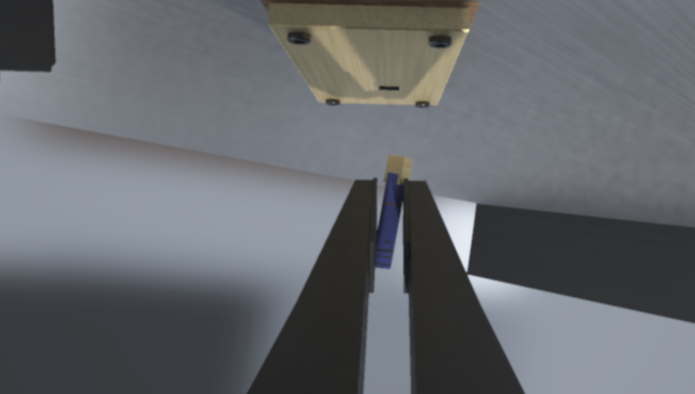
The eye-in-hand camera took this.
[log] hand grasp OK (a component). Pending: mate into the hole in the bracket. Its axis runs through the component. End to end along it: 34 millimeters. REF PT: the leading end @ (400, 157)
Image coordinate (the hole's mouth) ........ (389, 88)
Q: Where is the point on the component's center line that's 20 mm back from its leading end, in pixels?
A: (388, 222)

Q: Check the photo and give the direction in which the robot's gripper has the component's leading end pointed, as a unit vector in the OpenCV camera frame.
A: [0.18, -0.98, 0.04]

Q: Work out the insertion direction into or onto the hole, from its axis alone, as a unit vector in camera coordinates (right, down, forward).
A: [0.02, -1.00, 0.04]

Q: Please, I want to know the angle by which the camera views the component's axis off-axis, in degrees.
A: 84.5°

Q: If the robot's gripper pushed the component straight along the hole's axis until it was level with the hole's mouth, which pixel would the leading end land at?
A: (402, 88)

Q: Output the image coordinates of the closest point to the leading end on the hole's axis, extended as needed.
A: (387, 156)

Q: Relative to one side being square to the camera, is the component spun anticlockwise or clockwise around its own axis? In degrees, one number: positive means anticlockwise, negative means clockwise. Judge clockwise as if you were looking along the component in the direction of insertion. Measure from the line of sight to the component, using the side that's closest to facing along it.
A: +28.7

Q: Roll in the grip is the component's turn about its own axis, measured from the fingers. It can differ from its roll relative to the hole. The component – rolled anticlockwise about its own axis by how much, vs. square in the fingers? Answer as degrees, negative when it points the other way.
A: +28.7

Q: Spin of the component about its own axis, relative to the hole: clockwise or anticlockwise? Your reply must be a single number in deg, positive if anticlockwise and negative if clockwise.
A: +28.5

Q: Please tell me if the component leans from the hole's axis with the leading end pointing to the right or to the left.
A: Right

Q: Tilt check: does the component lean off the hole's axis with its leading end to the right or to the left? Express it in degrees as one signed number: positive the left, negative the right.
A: -8.9
